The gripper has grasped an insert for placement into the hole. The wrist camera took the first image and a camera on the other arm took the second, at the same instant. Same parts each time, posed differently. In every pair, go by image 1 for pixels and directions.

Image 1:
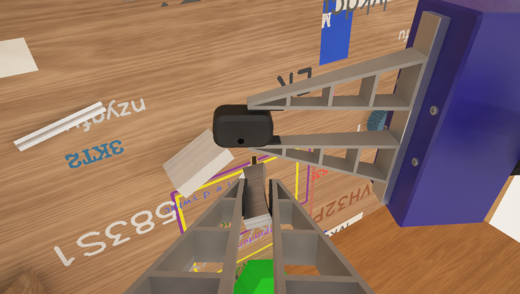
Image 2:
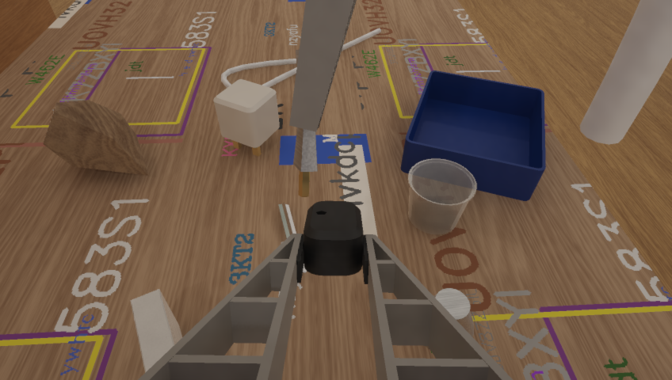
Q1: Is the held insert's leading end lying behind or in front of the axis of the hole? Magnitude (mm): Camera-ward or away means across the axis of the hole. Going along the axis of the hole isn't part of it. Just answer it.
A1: 6.3 mm behind

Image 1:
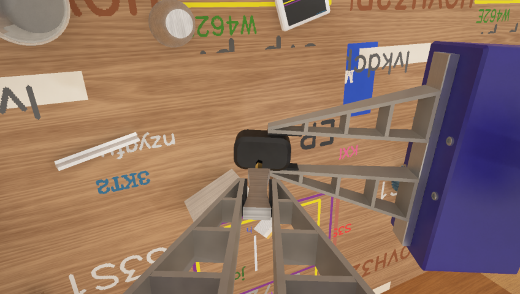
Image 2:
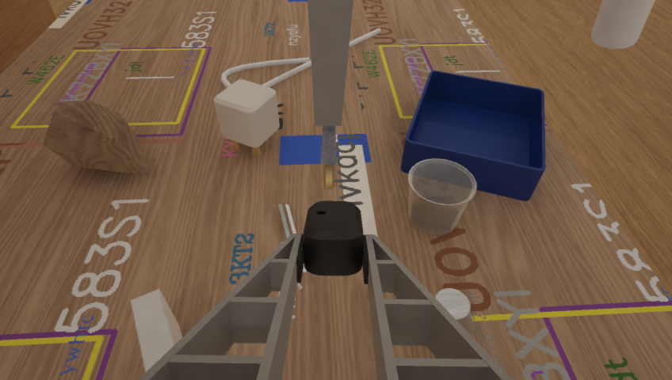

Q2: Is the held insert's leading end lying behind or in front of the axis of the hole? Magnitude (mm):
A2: 2.8 mm in front

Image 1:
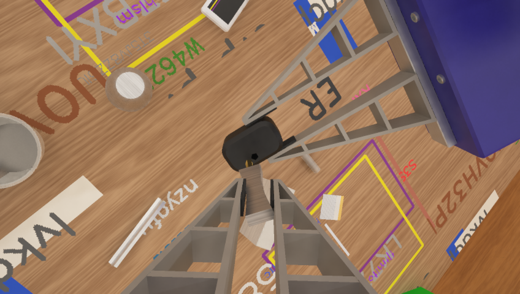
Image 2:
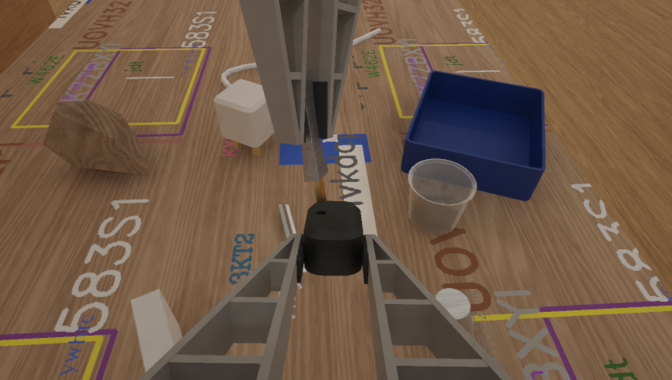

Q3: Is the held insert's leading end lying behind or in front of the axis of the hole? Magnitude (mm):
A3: 2.1 mm behind

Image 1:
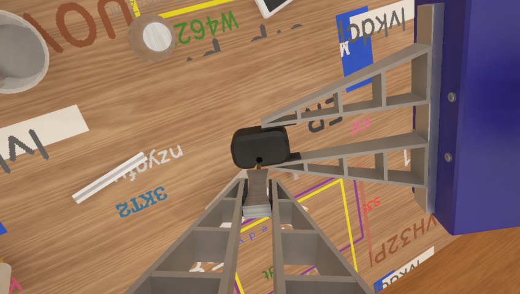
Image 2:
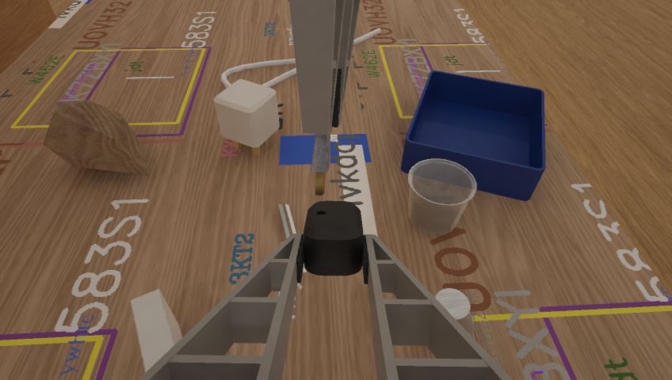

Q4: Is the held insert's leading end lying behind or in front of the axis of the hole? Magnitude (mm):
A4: 1.1 mm behind

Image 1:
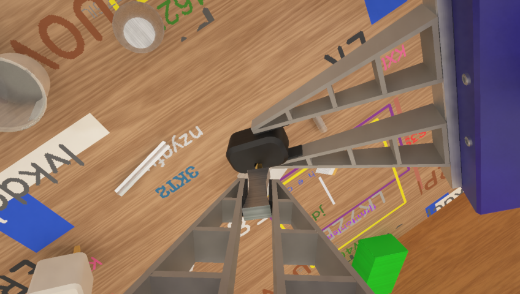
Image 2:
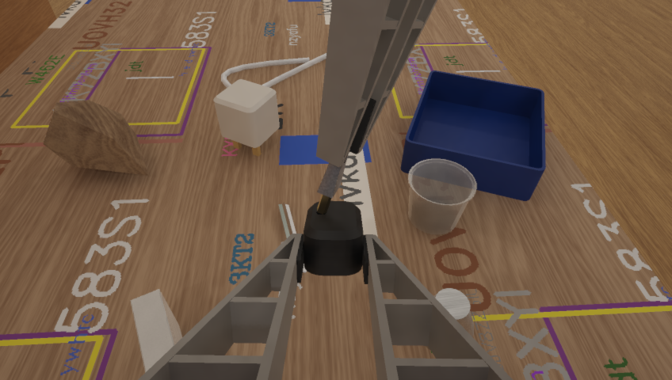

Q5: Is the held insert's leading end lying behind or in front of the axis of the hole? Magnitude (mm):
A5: 0.6 mm in front
